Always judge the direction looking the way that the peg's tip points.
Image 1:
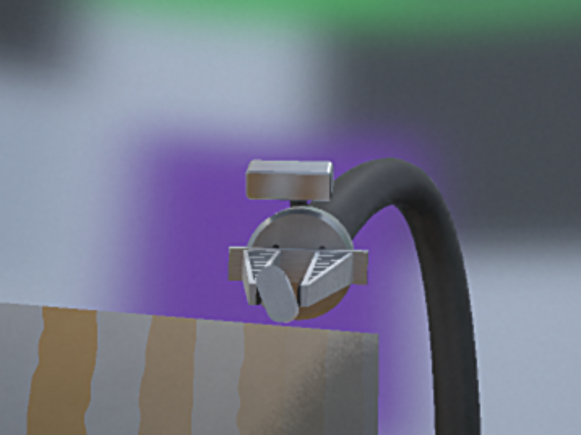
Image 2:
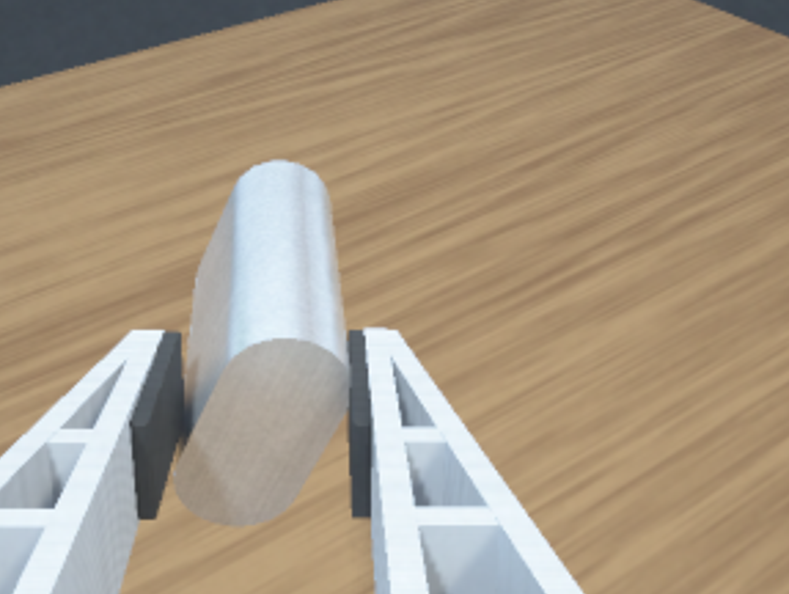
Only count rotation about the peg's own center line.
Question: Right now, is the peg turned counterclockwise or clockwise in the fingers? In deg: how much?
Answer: 25° clockwise
